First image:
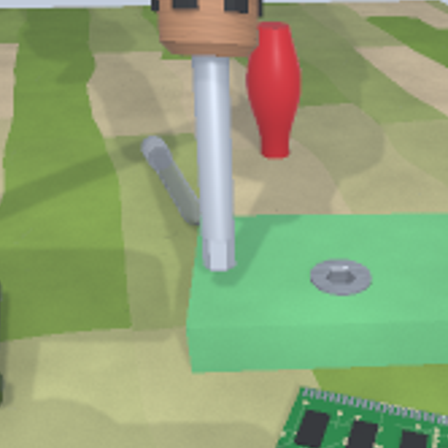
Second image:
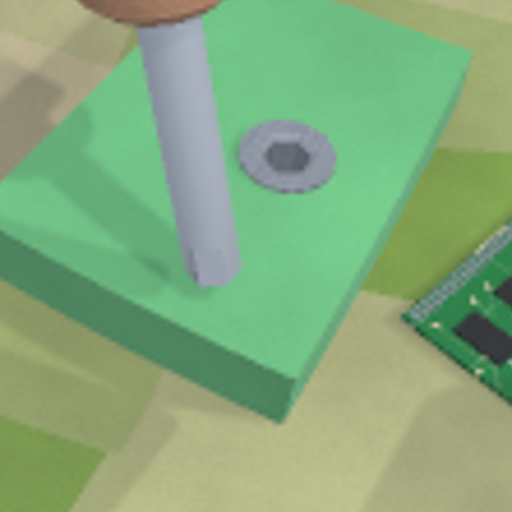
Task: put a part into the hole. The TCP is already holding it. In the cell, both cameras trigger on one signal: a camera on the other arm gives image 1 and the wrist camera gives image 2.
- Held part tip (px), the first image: (219, 267)
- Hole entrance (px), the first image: (340, 275)
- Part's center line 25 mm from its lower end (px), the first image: (216, 186)
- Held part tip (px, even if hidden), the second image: (214, 271)
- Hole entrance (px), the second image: (287, 154)
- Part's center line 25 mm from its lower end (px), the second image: (194, 168)
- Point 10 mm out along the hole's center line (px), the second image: (294, 120)
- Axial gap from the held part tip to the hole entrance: 6 mm
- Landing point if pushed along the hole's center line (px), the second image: (211, 289)
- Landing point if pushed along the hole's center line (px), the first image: (221, 283)
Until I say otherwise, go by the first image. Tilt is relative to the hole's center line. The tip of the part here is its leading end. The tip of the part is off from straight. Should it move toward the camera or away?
away
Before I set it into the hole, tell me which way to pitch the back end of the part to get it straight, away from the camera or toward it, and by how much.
Toward the camera by 14°
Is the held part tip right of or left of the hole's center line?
Left
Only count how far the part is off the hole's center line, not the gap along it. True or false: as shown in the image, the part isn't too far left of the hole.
False
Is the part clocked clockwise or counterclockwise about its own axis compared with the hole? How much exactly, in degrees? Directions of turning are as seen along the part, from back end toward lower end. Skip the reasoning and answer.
0°
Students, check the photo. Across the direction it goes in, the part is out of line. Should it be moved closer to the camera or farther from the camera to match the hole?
Farther
